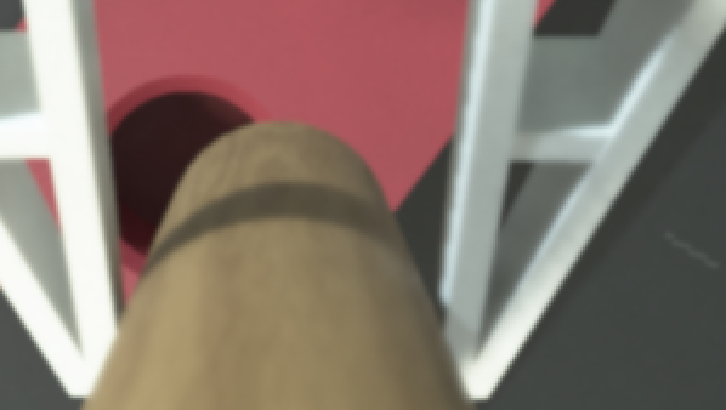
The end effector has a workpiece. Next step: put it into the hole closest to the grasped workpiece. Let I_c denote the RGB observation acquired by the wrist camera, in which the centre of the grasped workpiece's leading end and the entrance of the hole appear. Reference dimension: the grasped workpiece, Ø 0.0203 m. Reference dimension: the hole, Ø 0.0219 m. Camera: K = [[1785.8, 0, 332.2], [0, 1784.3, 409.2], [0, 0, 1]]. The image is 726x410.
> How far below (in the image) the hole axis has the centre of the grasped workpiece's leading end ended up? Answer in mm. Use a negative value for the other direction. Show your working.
Tip at (280, 229), hole at (188, 183)
Gap along the axis ≈ 52.2 mm
Pushed straight in, it lands at (251, 162)
Its miss has a component of 19.4 px up in the image
Scale that way ≈ 8.27 px/mm
Offset = 19.4 / 8.27 = 2.3 mm
Answer: -2.3

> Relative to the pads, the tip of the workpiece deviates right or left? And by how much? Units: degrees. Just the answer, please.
0 degrees

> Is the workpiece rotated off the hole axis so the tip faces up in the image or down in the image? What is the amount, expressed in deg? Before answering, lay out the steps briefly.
Tip at (280, 229)
50 mm back along its center line: (280, 344)
If it were straight, that would be at (332, 345)
The difference has a component of 2.4 px up in the image
At about 14.84 px/mm, that's 2.4 / 14.84 = 0.2 mm
Its tail end leans asin(0.2 / 50) = 0° that way
Answer: 0 degrees
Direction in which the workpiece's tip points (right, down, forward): [-0.03, -0.25, 0.97]
